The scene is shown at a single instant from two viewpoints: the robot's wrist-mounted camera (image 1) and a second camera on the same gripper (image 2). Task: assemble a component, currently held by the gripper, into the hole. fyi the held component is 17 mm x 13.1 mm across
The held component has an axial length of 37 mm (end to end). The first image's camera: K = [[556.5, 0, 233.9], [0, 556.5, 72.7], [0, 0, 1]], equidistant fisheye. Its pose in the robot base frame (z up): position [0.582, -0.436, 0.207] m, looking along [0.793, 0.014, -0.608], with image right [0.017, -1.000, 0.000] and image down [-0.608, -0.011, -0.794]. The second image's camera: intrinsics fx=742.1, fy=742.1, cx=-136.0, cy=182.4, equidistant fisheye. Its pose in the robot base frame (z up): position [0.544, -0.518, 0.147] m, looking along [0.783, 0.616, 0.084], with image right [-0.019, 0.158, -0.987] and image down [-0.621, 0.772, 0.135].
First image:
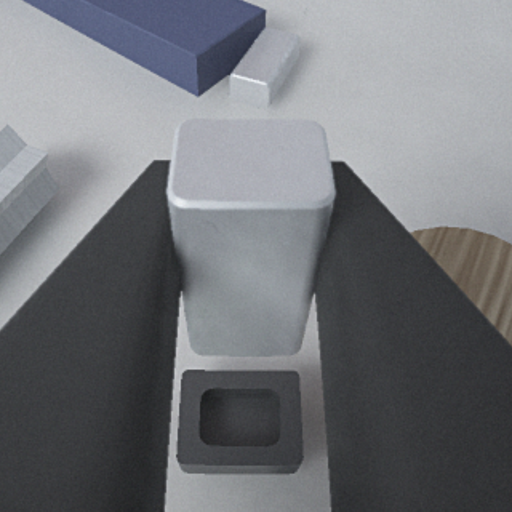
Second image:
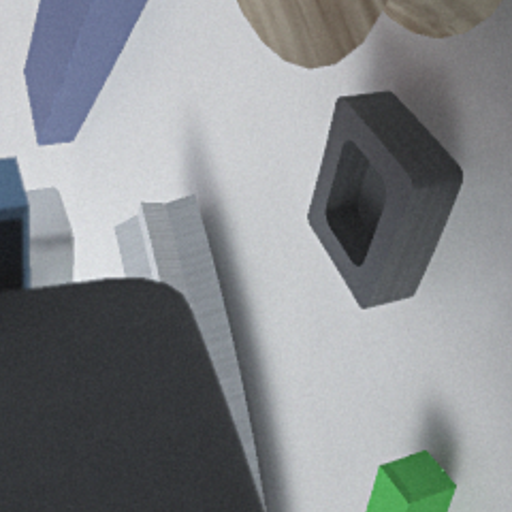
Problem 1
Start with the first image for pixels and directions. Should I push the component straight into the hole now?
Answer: Yes. It's lined up and straight, so guide it straight in.
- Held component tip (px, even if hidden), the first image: (245, 320)
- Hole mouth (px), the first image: (240, 416)
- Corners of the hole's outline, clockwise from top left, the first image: (201, 387), (279, 388), (281, 445), (198, 445)
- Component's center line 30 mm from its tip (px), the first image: (249, 201)
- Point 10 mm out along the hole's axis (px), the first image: (240, 404)
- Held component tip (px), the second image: (64, 250)
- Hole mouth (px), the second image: (354, 203)
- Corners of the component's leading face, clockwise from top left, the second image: (57, 185), (75, 238), (71, 313), (56, 259)
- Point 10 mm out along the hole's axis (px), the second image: (306, 212)
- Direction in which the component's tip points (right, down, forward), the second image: [0.99, -0.14, -0.08]
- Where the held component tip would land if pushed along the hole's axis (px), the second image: (354, 201)
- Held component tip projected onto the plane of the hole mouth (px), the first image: (241, 416)
